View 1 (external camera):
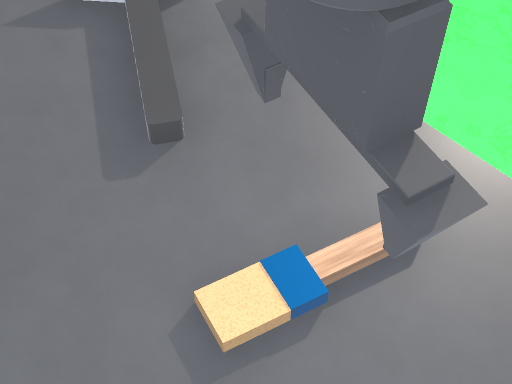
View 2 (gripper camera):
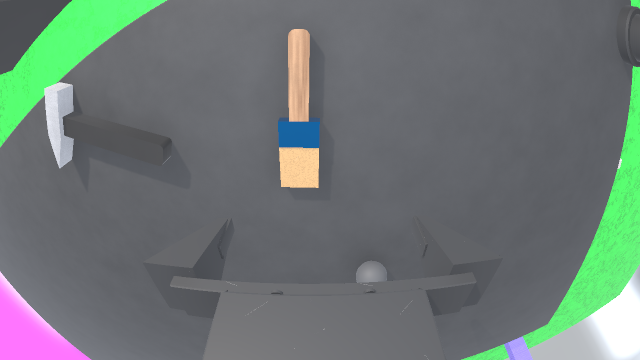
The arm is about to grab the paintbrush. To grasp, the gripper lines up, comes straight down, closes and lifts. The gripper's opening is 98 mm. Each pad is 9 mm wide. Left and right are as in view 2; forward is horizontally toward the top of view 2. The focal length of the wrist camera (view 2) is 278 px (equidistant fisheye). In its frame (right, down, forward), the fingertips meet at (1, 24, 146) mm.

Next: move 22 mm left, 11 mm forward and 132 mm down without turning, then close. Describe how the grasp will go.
It's held firmly, and lifts cleanly.
